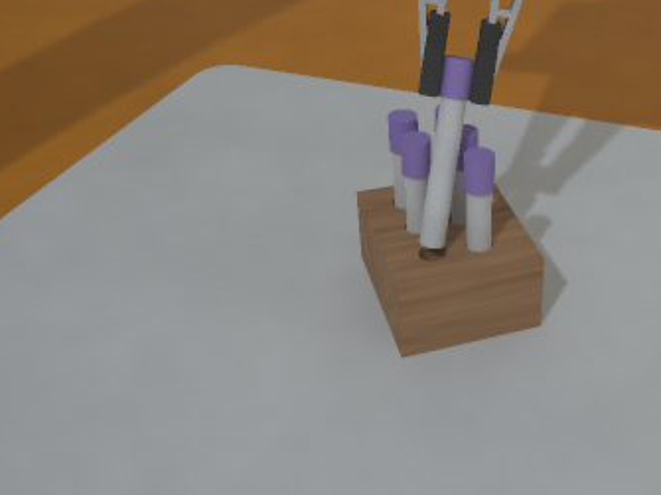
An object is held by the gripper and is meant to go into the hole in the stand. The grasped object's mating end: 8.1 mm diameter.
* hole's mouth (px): (432, 252)
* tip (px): (431, 245)
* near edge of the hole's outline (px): (432, 260)
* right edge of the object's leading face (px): (442, 246)
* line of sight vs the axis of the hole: 54°
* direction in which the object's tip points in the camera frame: [-0.17, 0.96, 0.22]
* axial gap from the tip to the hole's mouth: 3.2 mm
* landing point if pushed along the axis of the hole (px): (431, 253)
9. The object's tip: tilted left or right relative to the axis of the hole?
left
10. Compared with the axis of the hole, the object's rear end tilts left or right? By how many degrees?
10° right
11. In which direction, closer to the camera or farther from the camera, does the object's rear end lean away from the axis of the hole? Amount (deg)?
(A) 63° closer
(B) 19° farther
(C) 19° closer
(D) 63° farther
B
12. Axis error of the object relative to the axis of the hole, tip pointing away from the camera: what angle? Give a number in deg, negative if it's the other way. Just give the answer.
-19
